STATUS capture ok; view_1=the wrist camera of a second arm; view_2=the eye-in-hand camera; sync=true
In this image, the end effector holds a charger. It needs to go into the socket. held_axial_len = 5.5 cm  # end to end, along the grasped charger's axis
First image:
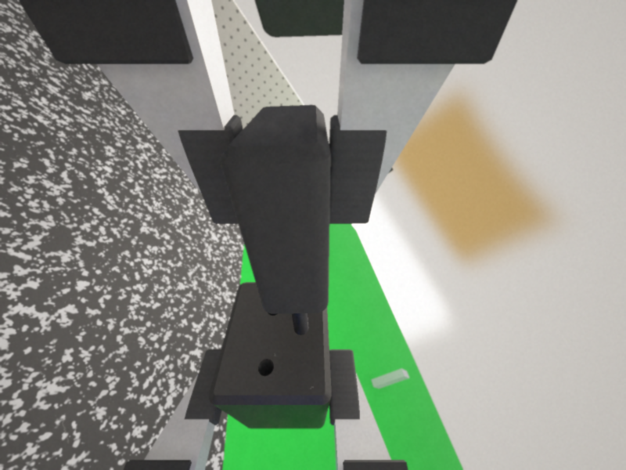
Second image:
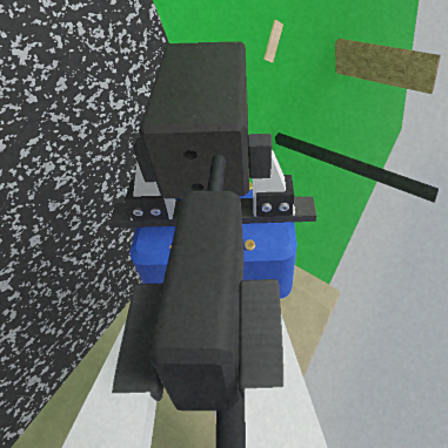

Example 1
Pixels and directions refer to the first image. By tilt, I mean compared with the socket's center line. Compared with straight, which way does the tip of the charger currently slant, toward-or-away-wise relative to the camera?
Toward the camera
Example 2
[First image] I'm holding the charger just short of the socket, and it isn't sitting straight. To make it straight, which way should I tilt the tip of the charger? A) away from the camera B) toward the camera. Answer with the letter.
A
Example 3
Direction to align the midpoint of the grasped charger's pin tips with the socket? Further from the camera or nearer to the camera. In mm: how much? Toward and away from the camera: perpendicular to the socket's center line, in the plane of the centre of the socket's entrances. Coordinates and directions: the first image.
Nearer, 4.5 mm
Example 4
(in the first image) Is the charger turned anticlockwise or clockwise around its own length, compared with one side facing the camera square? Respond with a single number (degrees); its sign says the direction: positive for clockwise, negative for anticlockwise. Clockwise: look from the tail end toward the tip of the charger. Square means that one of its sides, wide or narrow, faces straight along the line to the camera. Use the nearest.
+7
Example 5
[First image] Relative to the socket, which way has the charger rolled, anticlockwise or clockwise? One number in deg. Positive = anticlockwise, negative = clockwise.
0
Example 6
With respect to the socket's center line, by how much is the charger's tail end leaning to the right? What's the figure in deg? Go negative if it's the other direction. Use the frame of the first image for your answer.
-1
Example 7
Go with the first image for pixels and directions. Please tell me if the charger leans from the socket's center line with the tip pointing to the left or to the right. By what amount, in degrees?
Right, 1°
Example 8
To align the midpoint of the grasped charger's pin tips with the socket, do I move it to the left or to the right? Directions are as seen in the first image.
Left
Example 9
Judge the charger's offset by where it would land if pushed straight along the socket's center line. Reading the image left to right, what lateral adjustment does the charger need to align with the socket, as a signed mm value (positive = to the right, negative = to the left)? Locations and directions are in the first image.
-12.4 mm
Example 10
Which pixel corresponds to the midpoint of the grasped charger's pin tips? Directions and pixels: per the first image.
(302, 301)
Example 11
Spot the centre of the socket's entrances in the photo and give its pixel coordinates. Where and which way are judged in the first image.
(270, 335)
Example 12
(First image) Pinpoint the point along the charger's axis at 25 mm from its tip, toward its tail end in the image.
(296, 245)
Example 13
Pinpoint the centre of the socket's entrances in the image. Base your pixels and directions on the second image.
(194, 171)
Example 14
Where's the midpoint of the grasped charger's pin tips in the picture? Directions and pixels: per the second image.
(221, 179)
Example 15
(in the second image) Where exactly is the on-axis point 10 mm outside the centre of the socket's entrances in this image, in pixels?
(191, 195)
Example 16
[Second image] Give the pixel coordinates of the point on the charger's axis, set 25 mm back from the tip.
(212, 249)
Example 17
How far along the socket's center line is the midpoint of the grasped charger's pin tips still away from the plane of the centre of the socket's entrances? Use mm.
9.1 mm
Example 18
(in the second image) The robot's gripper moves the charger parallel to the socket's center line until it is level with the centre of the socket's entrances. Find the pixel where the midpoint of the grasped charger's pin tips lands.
(222, 157)
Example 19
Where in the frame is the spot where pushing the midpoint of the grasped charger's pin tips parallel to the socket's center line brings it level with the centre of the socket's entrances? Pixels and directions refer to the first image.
(303, 314)
